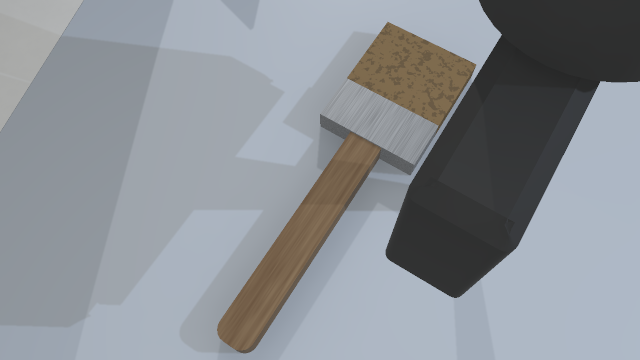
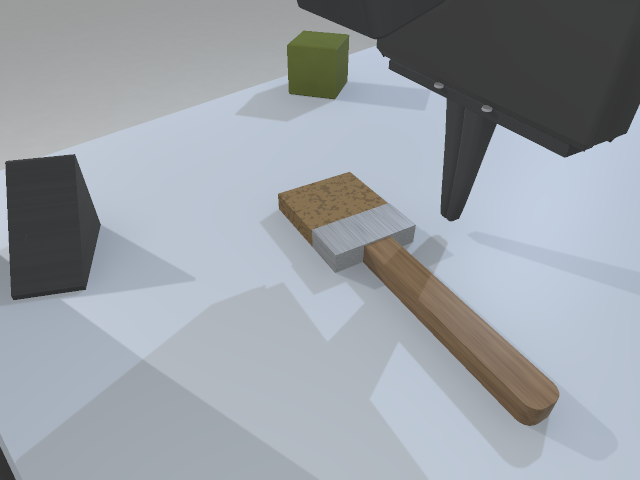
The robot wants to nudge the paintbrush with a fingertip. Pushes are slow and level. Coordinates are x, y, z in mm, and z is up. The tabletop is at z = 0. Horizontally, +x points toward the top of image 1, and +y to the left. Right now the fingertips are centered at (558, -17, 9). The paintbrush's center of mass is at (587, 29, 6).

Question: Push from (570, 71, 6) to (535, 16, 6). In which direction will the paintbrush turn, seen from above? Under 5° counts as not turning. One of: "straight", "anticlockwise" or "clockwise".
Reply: anticlockwise
